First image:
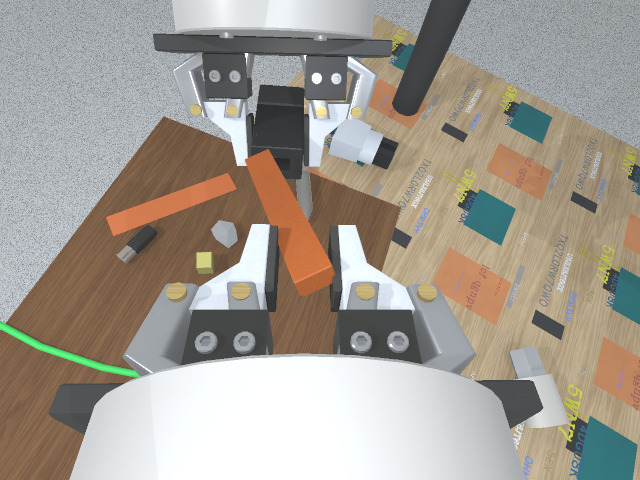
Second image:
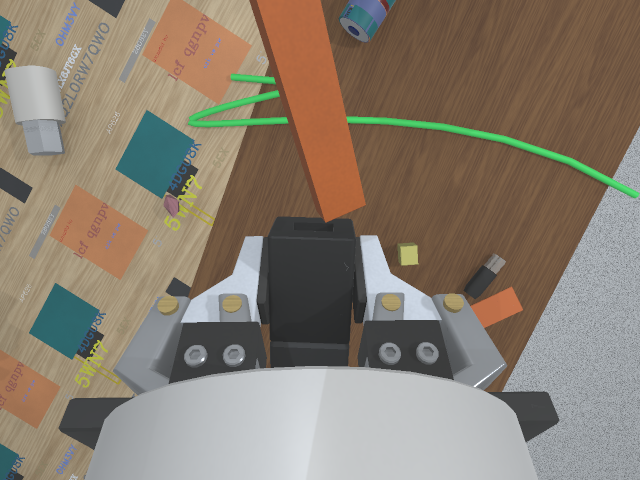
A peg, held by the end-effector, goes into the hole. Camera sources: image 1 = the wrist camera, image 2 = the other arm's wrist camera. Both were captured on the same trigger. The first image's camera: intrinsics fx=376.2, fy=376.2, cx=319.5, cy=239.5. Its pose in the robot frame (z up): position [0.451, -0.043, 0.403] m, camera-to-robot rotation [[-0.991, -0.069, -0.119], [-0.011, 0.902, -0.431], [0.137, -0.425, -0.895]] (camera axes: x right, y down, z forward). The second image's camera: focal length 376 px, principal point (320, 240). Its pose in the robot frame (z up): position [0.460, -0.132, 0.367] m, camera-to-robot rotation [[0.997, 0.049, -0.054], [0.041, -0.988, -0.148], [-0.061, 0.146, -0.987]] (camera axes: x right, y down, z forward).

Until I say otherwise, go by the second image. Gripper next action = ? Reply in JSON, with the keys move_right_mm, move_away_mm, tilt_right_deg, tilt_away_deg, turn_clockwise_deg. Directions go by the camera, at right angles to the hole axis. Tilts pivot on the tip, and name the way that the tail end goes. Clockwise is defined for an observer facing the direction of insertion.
{"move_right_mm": -6.9, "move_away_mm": 7.8, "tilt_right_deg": 16, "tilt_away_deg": 18, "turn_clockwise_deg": 20}

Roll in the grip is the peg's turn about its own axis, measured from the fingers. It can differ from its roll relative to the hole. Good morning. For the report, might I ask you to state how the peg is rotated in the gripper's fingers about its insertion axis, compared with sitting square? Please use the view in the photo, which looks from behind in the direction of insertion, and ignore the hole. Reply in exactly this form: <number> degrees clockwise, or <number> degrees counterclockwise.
19 degrees counterclockwise
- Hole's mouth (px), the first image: (277, 163)
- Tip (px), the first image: (259, 160)
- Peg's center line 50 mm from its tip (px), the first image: (290, 226)
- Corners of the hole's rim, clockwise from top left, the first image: (264, 157), (289, 158), (289, 170), (264, 169)
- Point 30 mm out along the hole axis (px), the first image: (273, 216)
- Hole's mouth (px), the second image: (313, 226)
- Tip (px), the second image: (340, 209)
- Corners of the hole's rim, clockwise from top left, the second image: (293, 222), (333, 223), (333, 231), (291, 230)
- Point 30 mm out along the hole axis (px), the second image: (315, 107)
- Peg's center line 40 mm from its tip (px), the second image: (291, 25)
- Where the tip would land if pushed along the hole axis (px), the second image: (339, 237)
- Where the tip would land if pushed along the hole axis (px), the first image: (260, 148)
